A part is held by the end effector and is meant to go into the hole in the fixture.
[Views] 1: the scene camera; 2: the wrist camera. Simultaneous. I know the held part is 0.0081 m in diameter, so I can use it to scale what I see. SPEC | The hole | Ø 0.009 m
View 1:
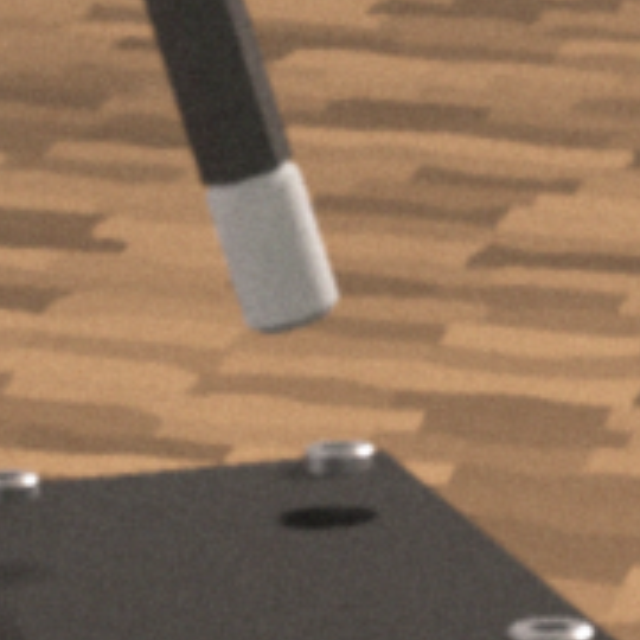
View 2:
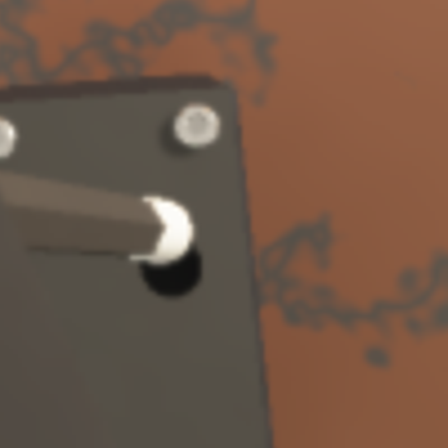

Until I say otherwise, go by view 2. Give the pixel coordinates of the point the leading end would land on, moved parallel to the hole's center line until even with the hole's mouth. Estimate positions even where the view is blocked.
(161, 237)

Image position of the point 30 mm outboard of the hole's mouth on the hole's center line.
(174, 257)

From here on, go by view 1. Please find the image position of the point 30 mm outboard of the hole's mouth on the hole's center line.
(309, 163)

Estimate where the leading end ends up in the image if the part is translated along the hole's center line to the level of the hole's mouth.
(304, 508)

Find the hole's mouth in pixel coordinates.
(325, 517)

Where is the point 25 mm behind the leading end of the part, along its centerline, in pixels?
(206, 40)

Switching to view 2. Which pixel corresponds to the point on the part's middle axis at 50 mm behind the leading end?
(48, 217)

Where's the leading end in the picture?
(162, 231)

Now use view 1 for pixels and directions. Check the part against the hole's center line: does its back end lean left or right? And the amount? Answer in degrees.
Left, 14 degrees

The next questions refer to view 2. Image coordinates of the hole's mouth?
(171, 266)

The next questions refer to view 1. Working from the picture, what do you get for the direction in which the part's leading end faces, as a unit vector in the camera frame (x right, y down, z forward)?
[0.29, 0.93, 0.25]

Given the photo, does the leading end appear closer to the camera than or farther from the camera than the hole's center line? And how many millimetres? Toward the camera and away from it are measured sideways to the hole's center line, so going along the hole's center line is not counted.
Farther, 3.8 mm

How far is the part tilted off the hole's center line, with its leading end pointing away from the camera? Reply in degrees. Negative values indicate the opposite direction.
4

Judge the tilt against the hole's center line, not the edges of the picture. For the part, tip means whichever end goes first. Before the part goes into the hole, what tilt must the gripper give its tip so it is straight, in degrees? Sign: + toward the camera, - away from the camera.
+4°

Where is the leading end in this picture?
(295, 321)

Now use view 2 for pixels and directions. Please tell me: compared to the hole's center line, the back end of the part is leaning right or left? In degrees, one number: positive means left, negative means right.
15

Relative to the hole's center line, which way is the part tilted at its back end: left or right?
Left
